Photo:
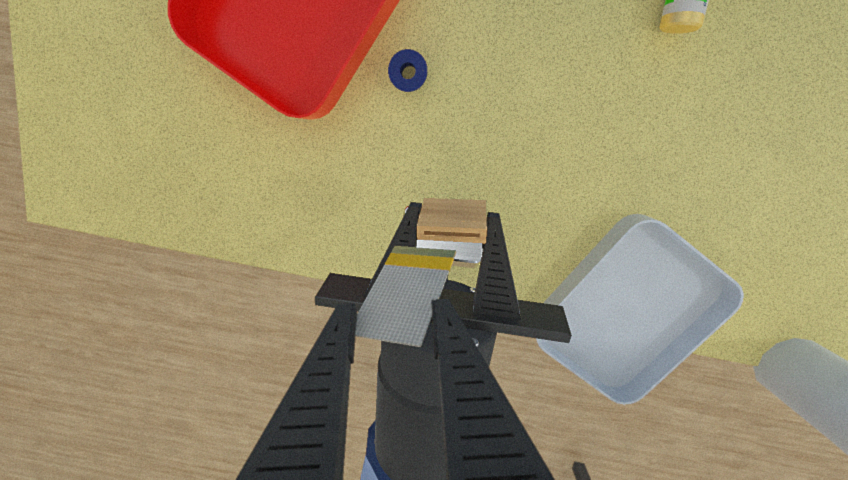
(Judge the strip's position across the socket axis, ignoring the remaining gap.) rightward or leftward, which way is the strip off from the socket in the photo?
leftward
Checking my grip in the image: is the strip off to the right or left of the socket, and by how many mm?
Left, 9.3 mm
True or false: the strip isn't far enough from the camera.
True
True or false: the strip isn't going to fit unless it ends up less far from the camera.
False
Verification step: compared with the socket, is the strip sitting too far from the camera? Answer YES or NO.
NO
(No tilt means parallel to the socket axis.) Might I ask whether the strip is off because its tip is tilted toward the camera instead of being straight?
Yes
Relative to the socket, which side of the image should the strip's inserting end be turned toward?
Left
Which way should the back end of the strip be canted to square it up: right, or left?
It should be canted right.
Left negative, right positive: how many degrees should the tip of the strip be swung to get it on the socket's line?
-10.0°
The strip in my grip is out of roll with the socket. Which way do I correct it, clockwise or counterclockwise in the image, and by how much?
Clockwise, by 7.8°.
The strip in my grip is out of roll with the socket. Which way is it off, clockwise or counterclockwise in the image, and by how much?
Counterclockwise, by 7.8°.
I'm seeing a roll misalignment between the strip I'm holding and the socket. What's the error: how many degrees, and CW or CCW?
7.8° CCW
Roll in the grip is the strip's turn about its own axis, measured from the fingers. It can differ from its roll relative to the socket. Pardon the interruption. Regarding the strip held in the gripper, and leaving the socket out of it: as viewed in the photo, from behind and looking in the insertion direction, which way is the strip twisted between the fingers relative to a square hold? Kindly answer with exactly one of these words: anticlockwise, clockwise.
anticlockwise
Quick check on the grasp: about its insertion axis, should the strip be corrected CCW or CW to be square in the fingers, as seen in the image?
CW
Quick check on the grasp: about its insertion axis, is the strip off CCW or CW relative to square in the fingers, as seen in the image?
CCW
